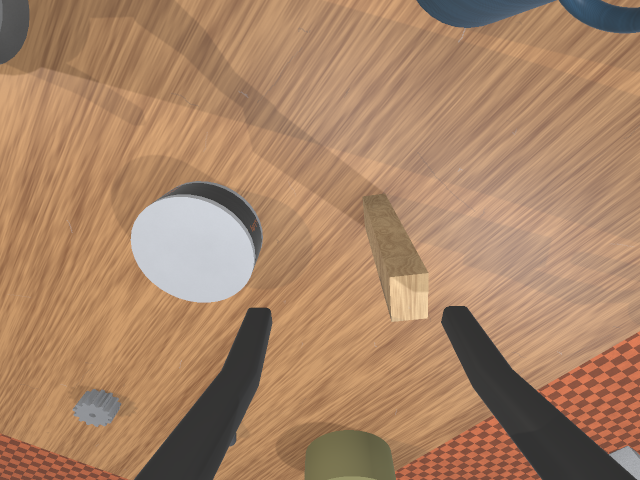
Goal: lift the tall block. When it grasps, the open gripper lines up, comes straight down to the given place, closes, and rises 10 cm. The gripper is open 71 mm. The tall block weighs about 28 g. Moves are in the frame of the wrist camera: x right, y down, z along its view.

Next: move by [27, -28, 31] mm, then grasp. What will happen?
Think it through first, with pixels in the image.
Open fingertips: [333, 249] and [471, 247]
Their height above the table: 80 mm
Way in: clear.
The fingers overlap it by 27 mm from their tips.
Width at the pads: 17 mm
Once gripped, the pads press on it head-on.
Weight: about 28 g
Center of mass: [387, 243], 11 mm horizontally from the middle of where it's gripped
The pads can hold that.
Answer: It's held firmly, and lifts cleanly.

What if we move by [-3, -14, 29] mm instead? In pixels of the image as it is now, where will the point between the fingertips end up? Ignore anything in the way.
[344, 275]

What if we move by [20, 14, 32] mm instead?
[386, 327]

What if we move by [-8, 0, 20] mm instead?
[335, 306]

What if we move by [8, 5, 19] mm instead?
[368, 316]

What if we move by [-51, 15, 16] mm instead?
[244, 341]

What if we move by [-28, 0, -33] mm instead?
[277, 344]

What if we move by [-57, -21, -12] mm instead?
[209, 270]
